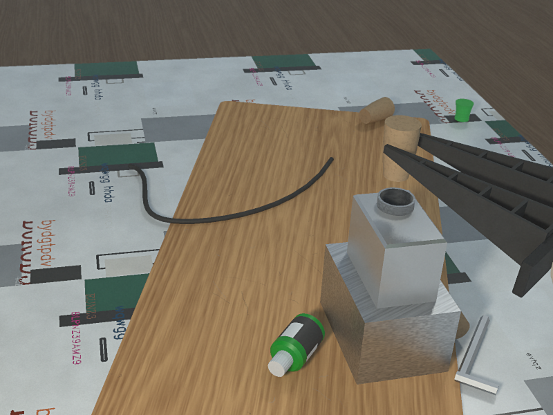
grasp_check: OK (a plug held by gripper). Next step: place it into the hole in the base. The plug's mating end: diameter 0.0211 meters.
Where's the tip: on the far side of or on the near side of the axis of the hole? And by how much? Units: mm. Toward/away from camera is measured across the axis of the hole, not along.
5 mm to the near side

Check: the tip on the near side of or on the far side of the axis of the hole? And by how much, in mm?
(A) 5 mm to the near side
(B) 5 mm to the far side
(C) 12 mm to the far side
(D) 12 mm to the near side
A

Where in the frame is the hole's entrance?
(396, 197)

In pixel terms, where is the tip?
(395, 175)

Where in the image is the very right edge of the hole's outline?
(413, 199)

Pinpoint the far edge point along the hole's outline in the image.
(397, 188)

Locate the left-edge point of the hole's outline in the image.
(380, 194)

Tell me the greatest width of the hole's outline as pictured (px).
34

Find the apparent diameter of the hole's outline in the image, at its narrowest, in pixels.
17

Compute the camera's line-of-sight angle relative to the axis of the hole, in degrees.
60

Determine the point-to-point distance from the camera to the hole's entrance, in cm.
53.1 cm

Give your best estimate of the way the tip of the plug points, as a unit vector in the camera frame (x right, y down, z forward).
[-0.05, 0.85, 0.52]

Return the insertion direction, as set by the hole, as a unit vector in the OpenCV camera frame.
[-0.05, 0.85, 0.52]

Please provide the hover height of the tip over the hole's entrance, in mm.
19

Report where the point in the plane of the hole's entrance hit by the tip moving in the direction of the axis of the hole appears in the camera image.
(392, 200)

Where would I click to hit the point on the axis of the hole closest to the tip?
(400, 172)

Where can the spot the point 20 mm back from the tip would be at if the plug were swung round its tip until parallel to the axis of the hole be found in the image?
(399, 147)
